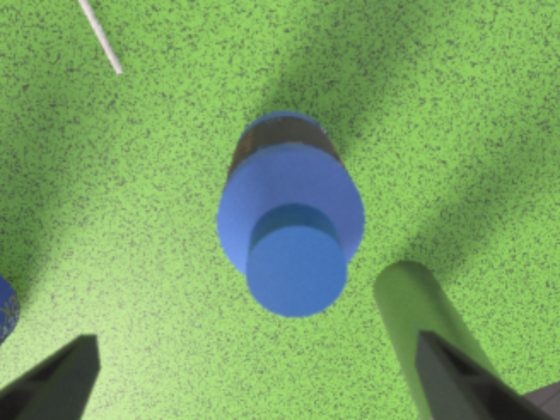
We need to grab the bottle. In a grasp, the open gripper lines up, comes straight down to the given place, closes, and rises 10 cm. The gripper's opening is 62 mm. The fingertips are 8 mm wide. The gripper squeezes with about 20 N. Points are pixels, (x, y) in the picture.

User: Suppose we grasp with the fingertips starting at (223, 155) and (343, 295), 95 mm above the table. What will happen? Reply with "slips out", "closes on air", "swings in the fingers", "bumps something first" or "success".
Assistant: success
